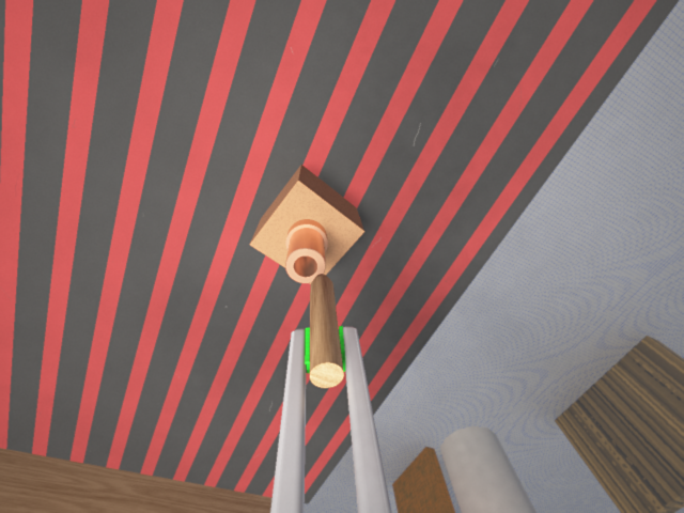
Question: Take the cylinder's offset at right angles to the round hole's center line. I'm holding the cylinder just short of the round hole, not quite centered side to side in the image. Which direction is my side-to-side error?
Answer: Rightward.
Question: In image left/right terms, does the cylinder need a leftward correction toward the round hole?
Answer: Yes
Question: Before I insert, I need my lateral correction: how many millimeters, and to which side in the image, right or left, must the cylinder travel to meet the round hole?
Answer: 8.2 mm, left
